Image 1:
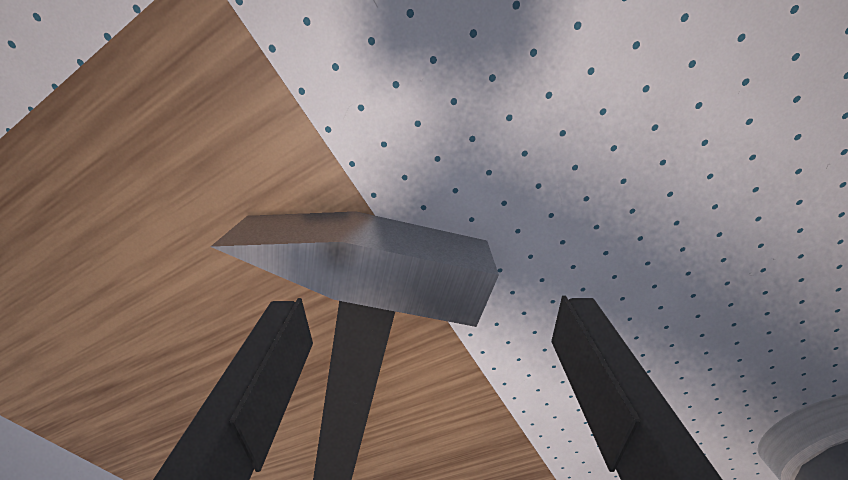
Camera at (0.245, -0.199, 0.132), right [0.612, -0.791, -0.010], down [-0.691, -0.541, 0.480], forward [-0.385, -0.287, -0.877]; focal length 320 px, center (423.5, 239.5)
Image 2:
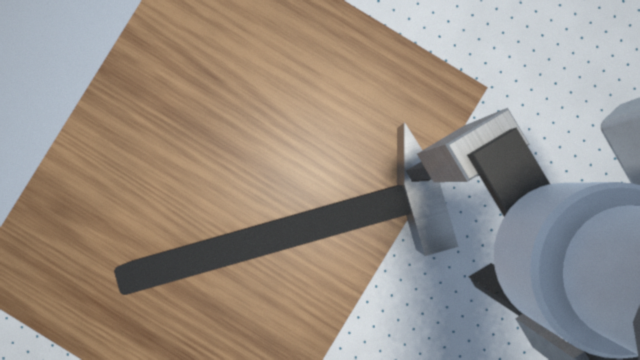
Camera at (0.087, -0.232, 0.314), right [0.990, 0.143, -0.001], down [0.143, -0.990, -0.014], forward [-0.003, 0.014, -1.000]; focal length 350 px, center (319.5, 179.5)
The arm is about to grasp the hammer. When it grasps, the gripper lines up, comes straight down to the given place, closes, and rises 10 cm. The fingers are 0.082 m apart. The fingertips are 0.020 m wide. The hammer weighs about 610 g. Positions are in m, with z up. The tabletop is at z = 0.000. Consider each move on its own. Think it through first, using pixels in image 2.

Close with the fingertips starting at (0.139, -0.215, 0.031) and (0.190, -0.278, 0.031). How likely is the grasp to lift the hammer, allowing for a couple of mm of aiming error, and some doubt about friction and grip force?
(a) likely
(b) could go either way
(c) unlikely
Open fingertips: (386, 173) and (439, 260)
Their height above the table: 0.031 m
Way in: clear.
Between the pads: nothing. They close 0.003 m short of it.
Answer: c

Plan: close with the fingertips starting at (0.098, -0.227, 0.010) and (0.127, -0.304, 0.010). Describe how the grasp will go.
Open fingertips: (333, 181) and (354, 273)
Their height above the table: 0.010 m
Way in: clear.
The fingers overlap it by 0.011 m from their tips.
Width at the pads: 0.028 m
Once gripped, the pads press on it about 5° from head-on.
Weight: about 610 g
Center of mass: (400, 204), 0.052 m horizontally from the middle of where it's gripped
That's more twist than the pads can resist.
Answer: It swings in the fingers, since they grip too far from its center of mass.

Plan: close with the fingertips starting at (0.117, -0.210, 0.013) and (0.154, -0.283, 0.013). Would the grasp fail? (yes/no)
Open fingertips: (359, 164) and (389, 255)
Their height above the table: 0.013 m
Way in: clear.
The fingers overlap it by 0.008 m from their tips.
Width at the pads: 0.025 m
Once gripped, the pads press on it head-on.
Weight: about 610 g
Center of mass: (400, 204), 0.024 m horizontally from the middle of where it's gripped
The pads can hold that.
Answer: no
